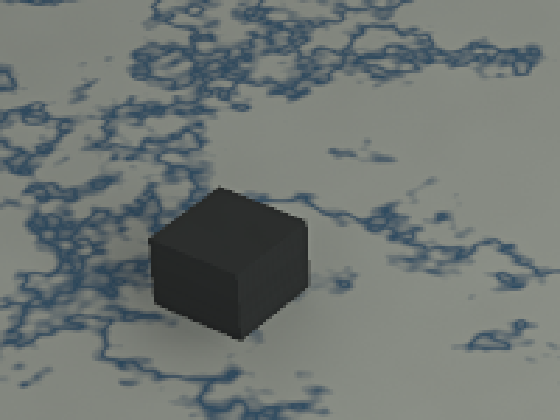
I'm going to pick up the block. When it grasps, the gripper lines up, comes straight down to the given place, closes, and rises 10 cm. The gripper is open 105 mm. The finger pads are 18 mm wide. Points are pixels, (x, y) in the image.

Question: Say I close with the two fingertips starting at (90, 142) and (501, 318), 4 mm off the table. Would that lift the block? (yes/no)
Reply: no
